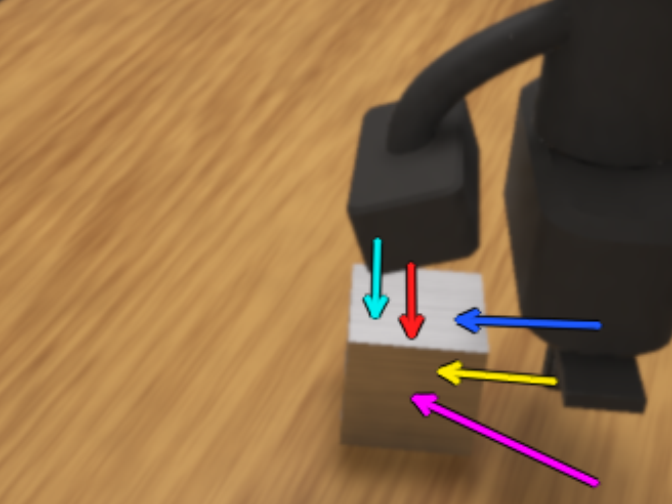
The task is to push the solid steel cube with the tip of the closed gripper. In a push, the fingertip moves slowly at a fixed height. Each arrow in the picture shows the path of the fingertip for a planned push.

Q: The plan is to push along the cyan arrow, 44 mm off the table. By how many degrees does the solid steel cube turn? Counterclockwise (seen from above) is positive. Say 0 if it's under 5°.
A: 36
